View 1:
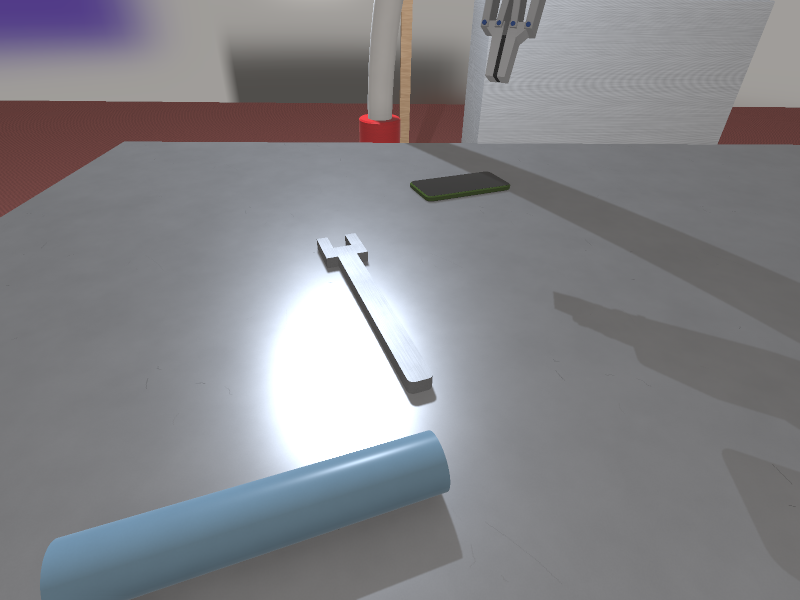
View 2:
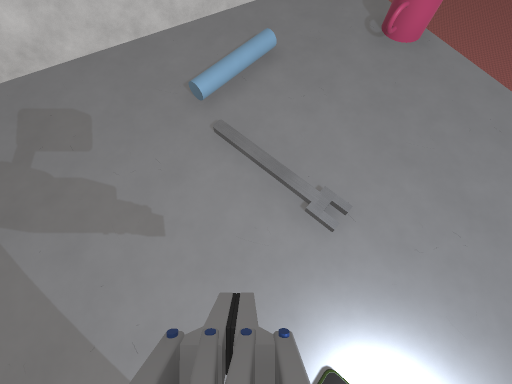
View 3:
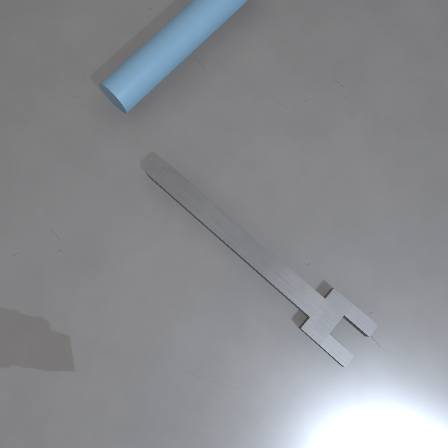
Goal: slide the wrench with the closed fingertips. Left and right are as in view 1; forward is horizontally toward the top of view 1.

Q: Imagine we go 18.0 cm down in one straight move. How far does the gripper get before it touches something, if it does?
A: About 17.1 cm
